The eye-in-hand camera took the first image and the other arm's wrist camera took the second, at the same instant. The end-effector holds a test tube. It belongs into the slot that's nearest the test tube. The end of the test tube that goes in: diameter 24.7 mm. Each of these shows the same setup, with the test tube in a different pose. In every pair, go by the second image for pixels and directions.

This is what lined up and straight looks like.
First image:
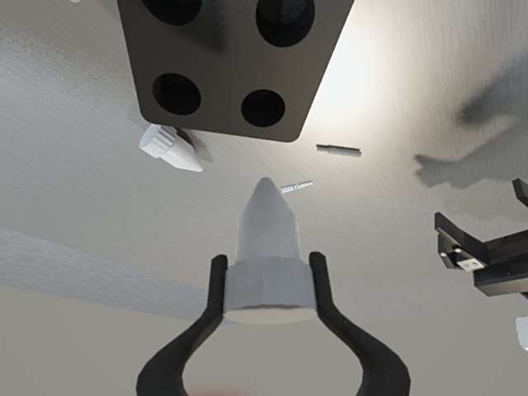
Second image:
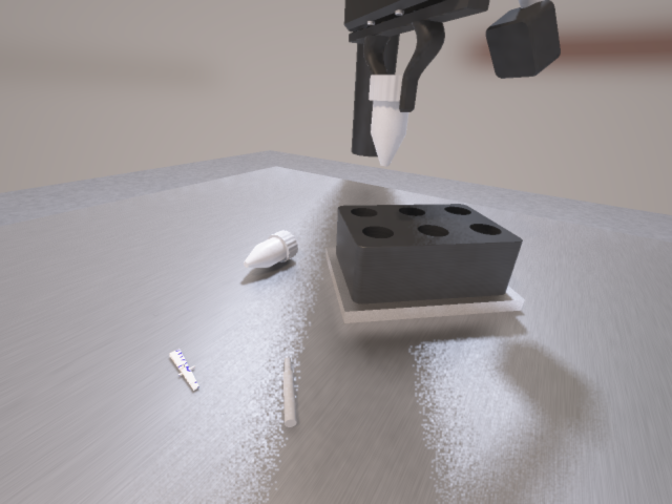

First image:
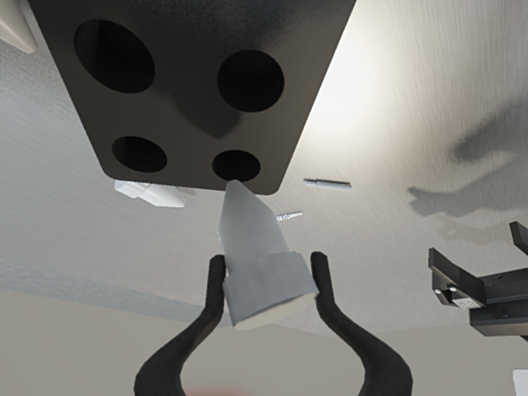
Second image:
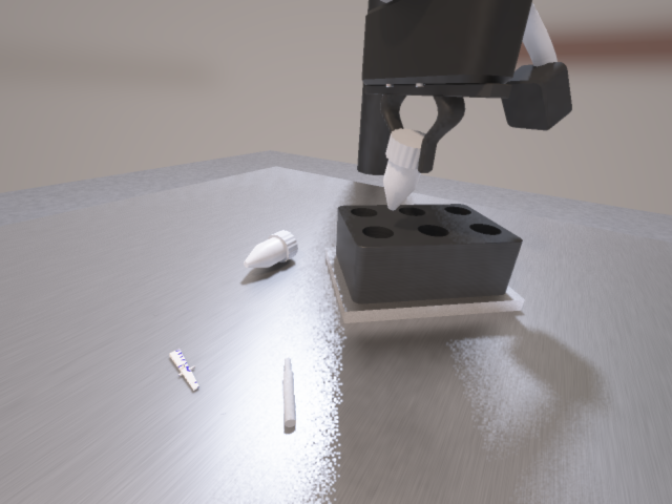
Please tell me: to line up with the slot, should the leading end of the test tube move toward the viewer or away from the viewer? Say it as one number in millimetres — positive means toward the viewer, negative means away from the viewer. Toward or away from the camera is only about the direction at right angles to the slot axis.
5
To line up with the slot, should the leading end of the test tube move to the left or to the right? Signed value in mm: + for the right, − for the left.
-9
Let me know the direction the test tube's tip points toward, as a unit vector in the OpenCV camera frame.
[-0.13, 0.72, 0.68]

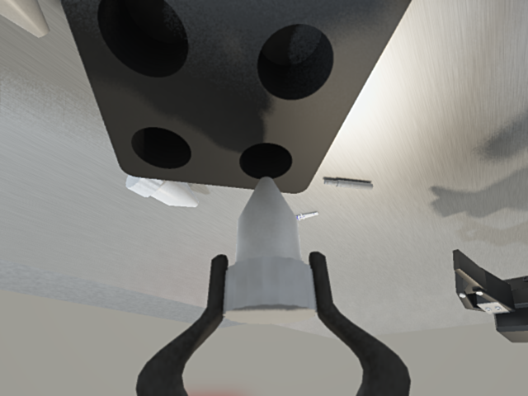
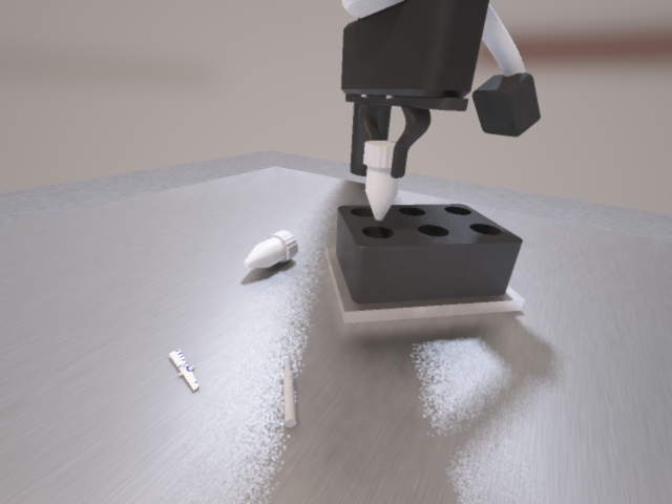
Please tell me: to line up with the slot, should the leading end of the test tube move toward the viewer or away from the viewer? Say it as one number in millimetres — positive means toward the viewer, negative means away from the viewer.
0
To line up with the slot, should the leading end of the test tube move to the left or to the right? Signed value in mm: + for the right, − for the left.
0
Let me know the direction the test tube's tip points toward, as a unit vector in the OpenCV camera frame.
[-0.03, 0.90, 0.44]

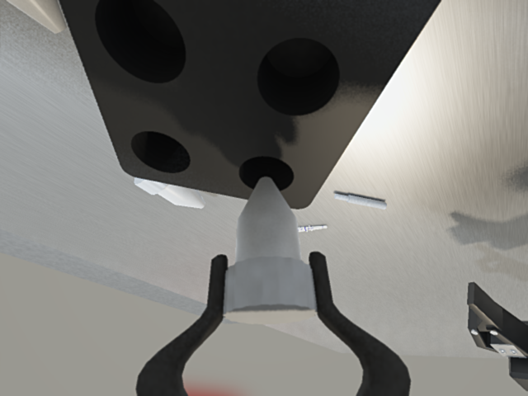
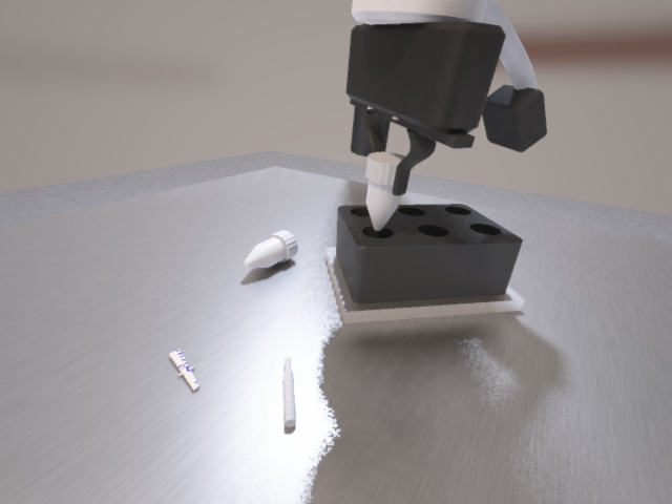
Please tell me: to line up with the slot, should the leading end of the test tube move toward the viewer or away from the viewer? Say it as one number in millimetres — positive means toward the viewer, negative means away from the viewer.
0
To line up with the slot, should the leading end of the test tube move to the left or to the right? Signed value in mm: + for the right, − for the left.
0
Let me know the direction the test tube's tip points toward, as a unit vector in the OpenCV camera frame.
[-0.08, 0.83, 0.55]

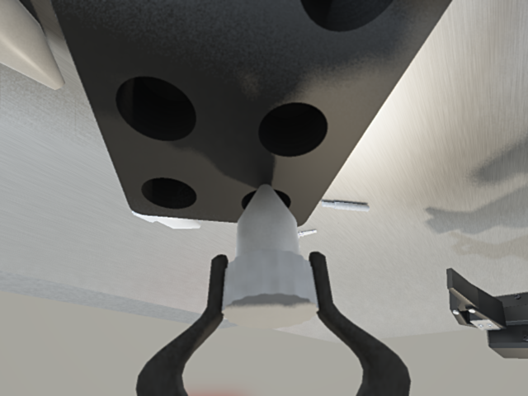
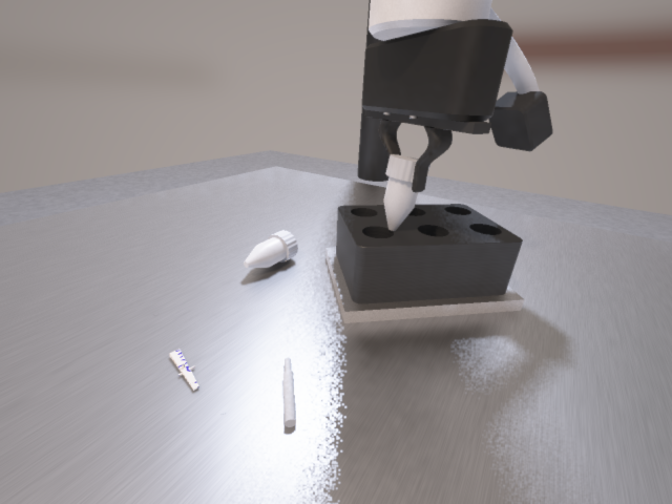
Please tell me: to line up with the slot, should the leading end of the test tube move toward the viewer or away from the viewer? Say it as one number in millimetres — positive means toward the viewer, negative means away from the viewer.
7
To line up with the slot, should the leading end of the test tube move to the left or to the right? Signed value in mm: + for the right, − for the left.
-11
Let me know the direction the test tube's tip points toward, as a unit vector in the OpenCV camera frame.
[-0.17, 0.90, 0.40]

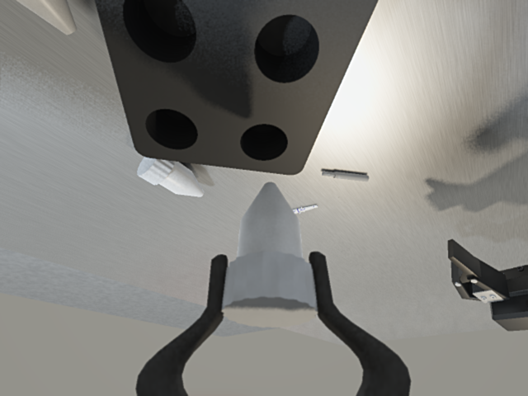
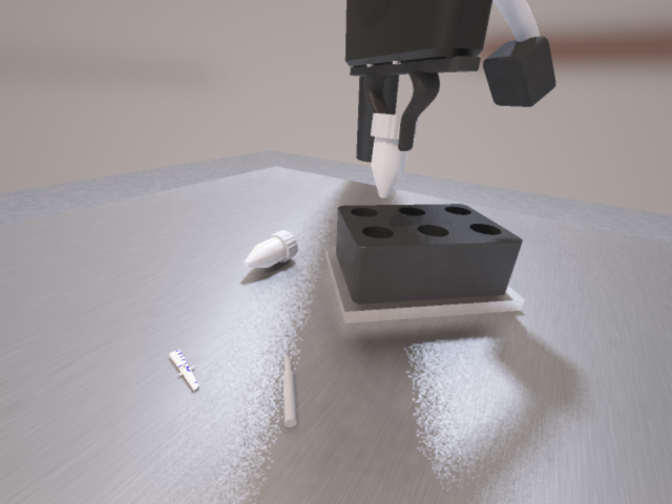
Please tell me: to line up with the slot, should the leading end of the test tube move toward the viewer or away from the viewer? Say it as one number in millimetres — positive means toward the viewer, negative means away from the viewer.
-2
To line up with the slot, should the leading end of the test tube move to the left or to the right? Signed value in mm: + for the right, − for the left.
-1
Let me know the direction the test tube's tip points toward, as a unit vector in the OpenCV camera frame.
[-0.09, 0.91, 0.40]
